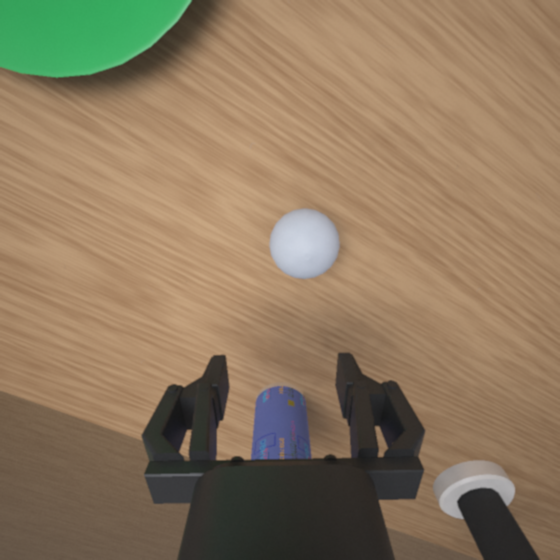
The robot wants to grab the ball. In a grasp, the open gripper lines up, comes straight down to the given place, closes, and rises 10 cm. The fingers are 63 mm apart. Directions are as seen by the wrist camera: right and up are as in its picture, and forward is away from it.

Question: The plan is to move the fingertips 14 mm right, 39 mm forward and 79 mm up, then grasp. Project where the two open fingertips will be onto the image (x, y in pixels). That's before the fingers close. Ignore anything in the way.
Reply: (257, 244) and (346, 242)

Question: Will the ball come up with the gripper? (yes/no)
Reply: yes

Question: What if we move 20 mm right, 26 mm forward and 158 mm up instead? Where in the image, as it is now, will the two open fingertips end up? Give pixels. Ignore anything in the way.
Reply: (264, 122) and (358, 121)

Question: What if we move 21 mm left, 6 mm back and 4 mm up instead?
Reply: (189, 368) and (300, 366)
